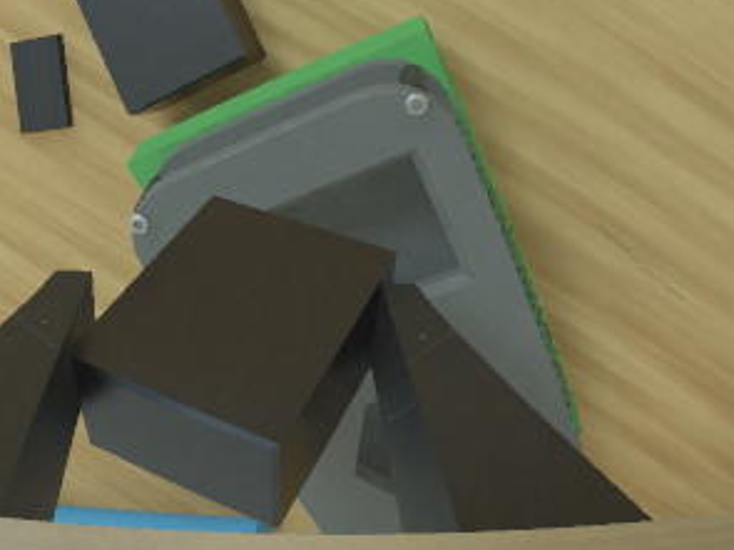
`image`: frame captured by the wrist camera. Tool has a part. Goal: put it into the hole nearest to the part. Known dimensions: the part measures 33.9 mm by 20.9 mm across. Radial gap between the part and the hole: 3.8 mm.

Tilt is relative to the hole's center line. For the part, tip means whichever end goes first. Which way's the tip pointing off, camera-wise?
Toward the camera.

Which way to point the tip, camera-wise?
Away from the camera.

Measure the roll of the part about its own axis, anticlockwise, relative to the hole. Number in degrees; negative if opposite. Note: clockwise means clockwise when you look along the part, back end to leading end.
-30

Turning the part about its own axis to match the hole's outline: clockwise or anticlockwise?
anticlockwise

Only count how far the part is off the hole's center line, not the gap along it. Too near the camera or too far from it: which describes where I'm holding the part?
Too near the camera.

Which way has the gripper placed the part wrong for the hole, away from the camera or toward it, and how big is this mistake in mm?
Toward the camera, 10 mm.

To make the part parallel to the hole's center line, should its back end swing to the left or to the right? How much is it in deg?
right, 21°

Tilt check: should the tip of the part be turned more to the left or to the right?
left
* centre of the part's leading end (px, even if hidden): [302, 266]
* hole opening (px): [344, 257]
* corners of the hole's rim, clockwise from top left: [222, 237], [411, 160], [464, 277], [285, 342]
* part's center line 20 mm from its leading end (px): [248, 340]
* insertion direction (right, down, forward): [0.10, -0.49, 0.87]
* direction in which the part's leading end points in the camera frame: [0.45, -0.57, 0.69]
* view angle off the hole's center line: 30°
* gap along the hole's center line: 21 mm
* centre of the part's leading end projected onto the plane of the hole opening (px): [309, 212]
